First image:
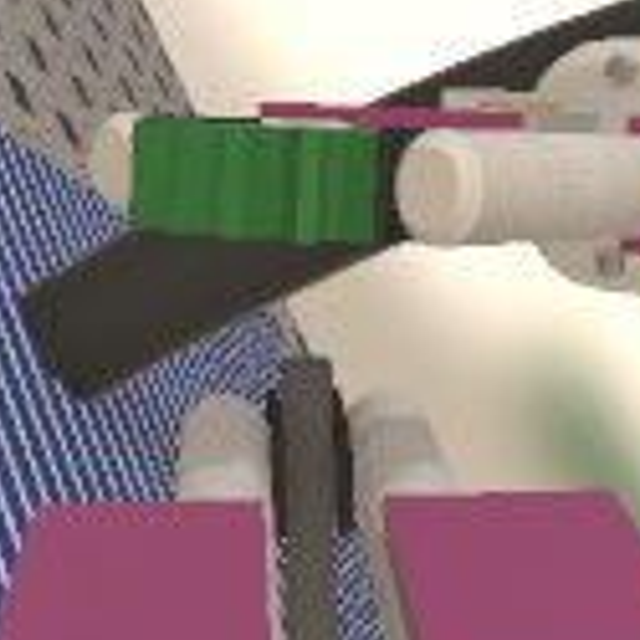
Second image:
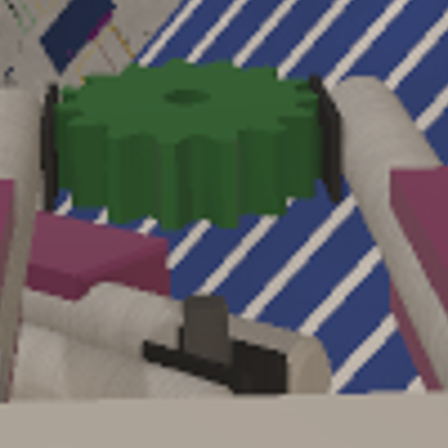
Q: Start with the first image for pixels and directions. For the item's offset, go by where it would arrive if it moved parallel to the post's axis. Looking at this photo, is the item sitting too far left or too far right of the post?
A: It's sitting too far left.
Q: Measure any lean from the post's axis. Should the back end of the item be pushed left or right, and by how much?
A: Left, 4°
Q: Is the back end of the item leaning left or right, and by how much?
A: Right, 4°
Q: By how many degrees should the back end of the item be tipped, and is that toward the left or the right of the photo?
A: 4°, toward the left.
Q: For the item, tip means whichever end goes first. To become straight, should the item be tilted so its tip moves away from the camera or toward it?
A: It should be tilted so its tip moves away from the camera.
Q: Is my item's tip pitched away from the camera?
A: No.
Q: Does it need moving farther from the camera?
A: Yes.
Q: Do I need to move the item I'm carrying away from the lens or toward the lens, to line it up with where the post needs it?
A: I need to move it away from the lens.
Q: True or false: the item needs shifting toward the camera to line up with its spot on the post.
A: False
